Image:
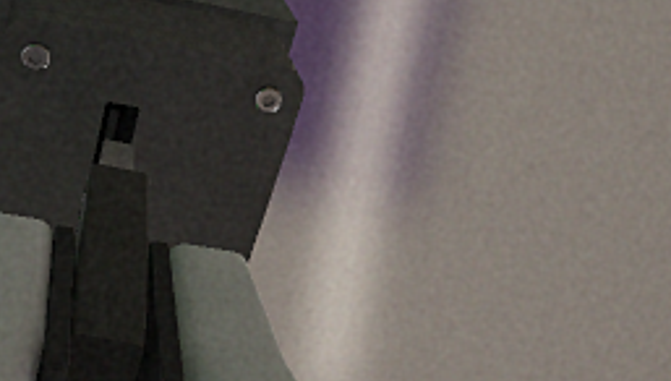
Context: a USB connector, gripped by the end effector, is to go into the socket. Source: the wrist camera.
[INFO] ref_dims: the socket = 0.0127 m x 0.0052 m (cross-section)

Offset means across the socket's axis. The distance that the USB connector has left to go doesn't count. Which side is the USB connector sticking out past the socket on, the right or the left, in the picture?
left
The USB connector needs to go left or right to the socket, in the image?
Right
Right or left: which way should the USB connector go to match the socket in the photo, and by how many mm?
Right, 1 mm
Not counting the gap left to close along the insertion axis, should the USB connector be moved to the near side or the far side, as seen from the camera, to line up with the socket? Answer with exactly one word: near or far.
near
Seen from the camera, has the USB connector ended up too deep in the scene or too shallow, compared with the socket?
Too deep
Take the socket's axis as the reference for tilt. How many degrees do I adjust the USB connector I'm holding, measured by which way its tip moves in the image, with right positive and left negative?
-3°
